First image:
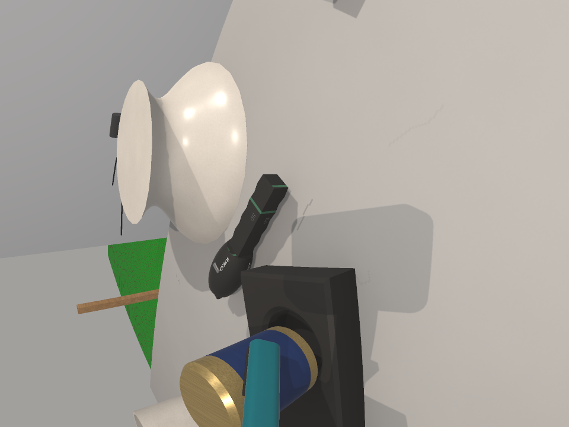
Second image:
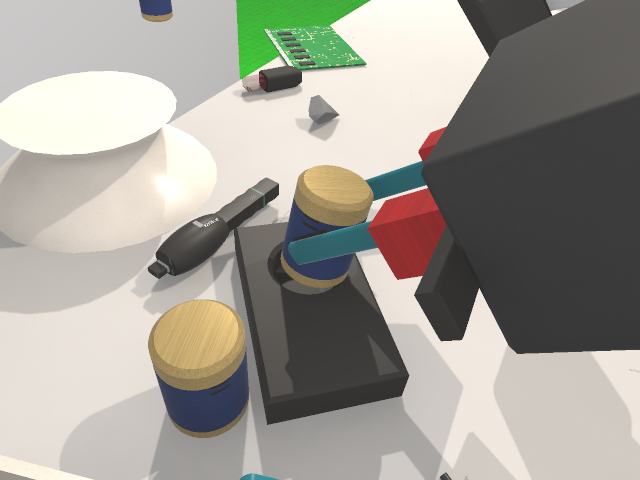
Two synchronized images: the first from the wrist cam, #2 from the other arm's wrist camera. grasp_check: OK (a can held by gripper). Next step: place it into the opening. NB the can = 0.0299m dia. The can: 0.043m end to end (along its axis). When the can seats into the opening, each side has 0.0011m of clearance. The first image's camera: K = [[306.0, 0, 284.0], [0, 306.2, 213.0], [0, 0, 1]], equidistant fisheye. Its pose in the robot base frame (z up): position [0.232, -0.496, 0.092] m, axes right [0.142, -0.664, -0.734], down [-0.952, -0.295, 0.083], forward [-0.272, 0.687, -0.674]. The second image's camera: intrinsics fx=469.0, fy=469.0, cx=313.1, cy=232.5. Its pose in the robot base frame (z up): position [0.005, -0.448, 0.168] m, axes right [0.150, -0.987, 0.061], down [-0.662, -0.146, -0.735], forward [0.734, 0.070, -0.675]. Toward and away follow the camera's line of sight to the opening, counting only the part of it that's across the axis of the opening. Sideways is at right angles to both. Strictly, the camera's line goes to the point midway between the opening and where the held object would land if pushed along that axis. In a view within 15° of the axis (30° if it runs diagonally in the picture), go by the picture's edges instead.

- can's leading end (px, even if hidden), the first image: (289, 358)
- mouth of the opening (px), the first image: (289, 347)
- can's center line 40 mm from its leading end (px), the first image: (211, 402)
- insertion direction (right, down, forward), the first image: [0.73, -0.08, 0.67]
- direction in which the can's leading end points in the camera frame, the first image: [0.62, -0.04, 0.78]
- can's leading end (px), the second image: (313, 266)
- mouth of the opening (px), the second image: (308, 263)
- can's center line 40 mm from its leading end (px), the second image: (334, 190)
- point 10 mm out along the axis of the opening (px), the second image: (309, 247)
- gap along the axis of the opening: 2.2 mm
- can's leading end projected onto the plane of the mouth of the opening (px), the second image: (313, 269)
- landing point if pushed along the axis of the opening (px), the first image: (293, 356)

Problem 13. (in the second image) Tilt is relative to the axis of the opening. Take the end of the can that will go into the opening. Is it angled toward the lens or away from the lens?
Toward the lens

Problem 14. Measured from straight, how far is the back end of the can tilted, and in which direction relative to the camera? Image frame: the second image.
4°, away from the camera

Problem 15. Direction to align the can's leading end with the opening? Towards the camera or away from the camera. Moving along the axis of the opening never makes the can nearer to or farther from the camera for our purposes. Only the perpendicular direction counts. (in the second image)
away

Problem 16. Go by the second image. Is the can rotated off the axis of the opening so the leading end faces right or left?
left
